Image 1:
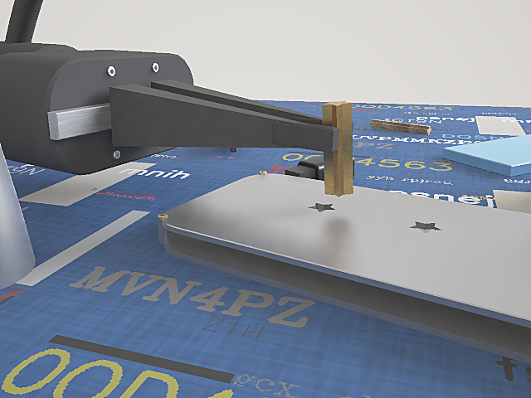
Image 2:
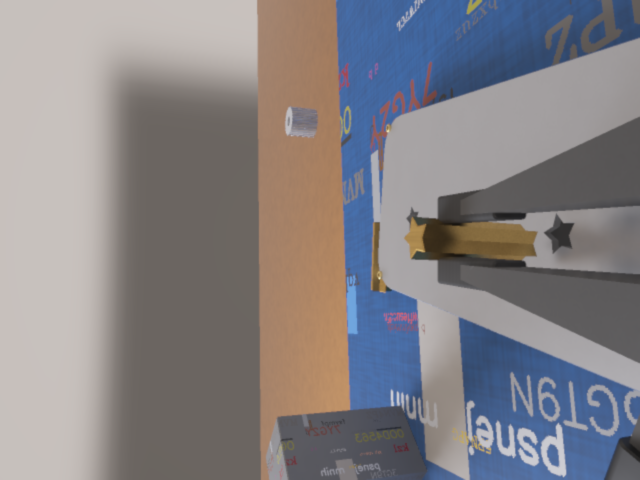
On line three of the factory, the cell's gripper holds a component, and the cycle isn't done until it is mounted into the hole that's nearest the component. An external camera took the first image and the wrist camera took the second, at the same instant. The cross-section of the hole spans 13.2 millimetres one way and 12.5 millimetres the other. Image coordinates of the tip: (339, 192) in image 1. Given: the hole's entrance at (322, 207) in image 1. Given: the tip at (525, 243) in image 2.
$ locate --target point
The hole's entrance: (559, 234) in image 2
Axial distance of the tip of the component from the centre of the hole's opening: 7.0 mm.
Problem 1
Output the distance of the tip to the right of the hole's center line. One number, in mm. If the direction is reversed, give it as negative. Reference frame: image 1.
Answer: 8
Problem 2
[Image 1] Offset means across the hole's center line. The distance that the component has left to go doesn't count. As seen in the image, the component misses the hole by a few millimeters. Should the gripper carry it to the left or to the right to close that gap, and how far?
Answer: To the left, 8 mm
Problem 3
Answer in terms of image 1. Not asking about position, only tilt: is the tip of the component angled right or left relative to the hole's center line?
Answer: Right
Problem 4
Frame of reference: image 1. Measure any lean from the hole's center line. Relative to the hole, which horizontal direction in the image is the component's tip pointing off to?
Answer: Right
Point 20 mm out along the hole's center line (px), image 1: (323, 165)
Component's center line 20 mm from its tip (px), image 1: (338, 150)
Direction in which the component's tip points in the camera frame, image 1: [0.07, 0.95, 0.32]
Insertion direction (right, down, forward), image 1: [0.02, 0.95, 0.32]
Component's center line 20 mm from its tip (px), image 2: (474, 241)
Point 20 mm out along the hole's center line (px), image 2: (506, 232)
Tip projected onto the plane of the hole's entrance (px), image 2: (543, 244)
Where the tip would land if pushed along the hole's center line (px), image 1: (338, 207)
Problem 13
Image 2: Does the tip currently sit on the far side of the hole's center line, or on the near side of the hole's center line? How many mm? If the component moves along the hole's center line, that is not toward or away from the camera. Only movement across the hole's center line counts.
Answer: Far side, 7 mm
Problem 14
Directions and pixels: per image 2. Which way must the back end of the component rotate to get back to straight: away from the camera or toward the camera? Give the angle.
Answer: Away from the camera, 2.6°
